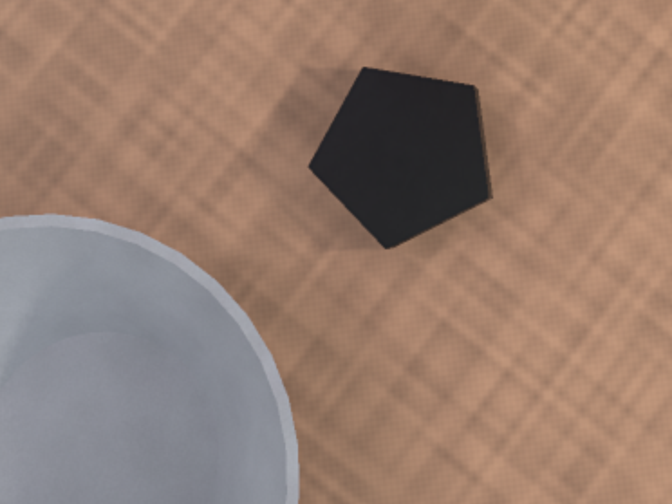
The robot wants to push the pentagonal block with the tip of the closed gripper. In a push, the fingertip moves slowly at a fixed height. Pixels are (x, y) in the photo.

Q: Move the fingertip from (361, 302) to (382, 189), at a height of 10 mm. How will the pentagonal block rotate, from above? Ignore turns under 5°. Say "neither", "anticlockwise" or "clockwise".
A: neither
